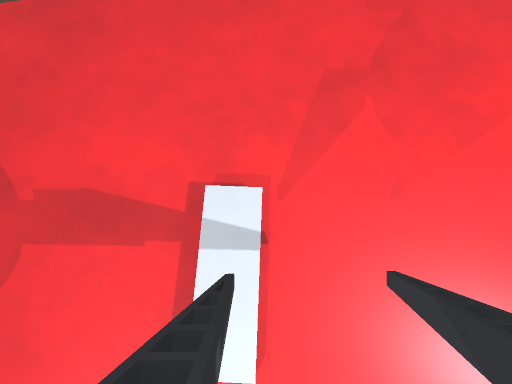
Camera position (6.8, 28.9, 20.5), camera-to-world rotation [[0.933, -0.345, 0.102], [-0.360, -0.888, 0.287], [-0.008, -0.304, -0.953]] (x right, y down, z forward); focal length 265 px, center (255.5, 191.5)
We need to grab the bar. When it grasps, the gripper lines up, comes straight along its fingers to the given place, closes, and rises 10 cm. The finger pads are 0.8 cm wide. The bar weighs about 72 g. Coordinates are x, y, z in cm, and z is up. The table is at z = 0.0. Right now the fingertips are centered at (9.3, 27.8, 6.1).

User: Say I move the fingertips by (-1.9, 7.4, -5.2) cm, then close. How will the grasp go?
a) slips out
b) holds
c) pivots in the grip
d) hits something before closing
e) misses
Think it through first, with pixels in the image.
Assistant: Open fingertips: (184, 194) and (285, 192)
Their height above the table: 0.9 cm
Way in: clear.
The fingers overlap it by 0.7 cm from their tips.
Width at the pads: 4.3 cm
Once gripped, the pads press on it head-on.
Weight: about 72 g
Center of mass: (228, 273)
The pads can hold that.
Answer: b
